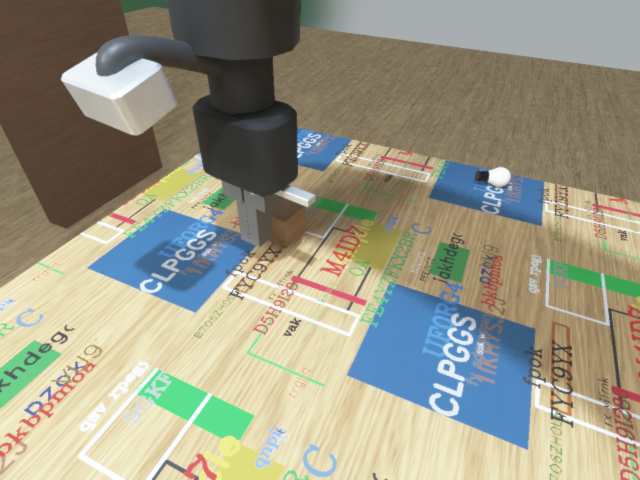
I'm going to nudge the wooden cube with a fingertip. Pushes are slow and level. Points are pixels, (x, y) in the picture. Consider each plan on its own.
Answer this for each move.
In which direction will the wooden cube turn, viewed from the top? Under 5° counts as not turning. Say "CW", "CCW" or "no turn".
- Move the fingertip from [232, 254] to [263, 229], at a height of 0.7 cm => CW
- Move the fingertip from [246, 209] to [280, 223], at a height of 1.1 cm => no turn
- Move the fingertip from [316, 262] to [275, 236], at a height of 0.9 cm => CW
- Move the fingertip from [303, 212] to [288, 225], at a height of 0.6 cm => no turn
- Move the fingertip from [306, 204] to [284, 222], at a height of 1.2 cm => no turn
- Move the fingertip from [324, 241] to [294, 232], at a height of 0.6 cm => no turn
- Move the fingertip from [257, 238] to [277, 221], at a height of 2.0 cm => no turn
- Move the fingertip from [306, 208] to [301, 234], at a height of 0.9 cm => CW
